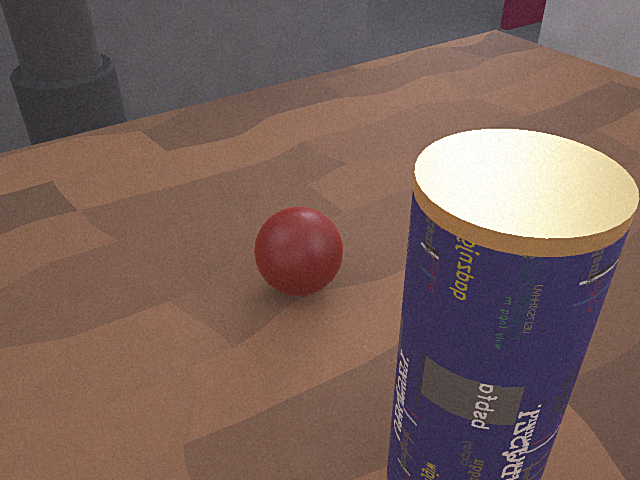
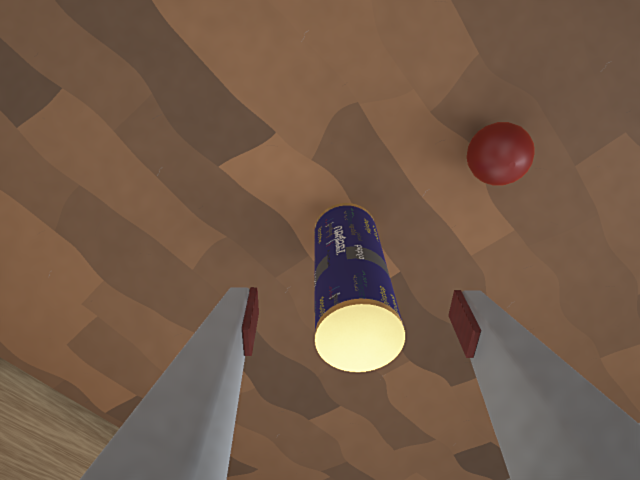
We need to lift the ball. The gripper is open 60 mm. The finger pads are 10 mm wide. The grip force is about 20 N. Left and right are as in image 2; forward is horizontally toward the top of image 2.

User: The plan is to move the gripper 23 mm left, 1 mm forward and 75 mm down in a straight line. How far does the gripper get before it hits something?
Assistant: All the way
